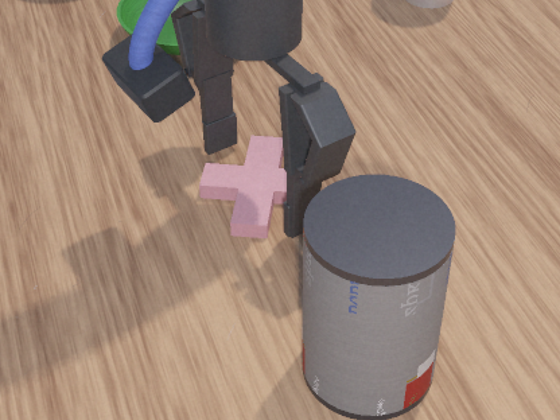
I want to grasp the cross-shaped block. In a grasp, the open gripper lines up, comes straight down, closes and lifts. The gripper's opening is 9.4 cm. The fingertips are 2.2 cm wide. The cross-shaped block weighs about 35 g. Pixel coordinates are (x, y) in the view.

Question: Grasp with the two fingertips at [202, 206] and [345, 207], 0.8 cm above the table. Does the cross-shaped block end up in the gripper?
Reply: Yes
